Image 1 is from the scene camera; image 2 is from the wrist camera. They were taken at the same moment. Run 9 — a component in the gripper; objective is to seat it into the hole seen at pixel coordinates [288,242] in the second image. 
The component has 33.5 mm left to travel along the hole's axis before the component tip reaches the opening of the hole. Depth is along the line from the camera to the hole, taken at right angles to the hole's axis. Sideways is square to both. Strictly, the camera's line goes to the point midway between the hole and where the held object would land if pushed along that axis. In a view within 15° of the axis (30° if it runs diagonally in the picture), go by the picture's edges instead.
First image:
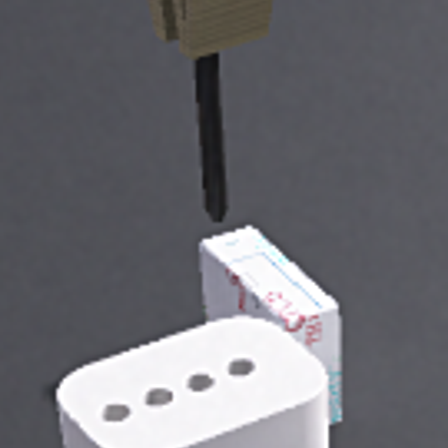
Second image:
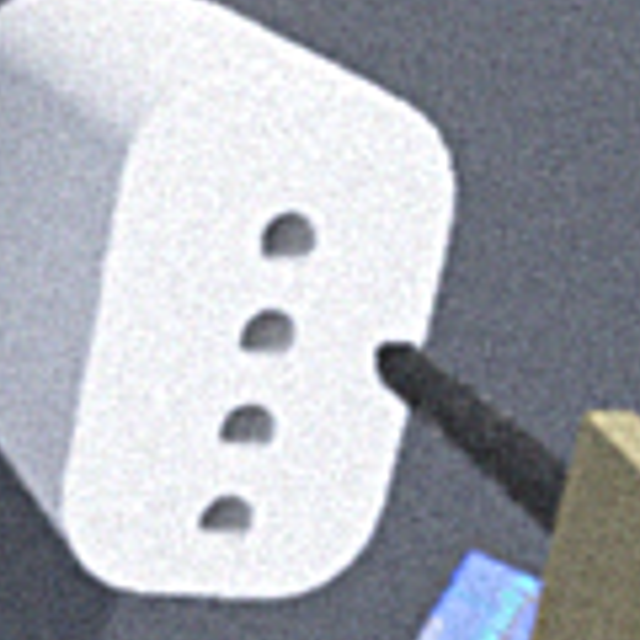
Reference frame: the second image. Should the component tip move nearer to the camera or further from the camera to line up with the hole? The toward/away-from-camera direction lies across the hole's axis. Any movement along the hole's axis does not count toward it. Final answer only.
further

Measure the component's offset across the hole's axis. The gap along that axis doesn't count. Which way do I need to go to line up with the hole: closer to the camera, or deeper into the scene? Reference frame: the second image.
Deeper into the scene.
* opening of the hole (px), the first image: [239, 367]
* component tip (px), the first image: [217, 219]
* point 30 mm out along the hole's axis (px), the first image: [231, 247]
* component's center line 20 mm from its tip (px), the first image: [211, 131]
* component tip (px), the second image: [384, 352]
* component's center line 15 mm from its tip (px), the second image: [465, 419]
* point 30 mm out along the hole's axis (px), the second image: [423, 346]
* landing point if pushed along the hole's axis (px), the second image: [236, 235]
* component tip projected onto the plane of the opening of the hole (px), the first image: [226, 354]

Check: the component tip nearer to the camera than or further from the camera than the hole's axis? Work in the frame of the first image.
further

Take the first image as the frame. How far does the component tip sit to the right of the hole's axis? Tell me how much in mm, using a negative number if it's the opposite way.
-2.7

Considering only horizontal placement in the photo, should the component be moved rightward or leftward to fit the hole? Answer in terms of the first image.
It should be moved rightward.
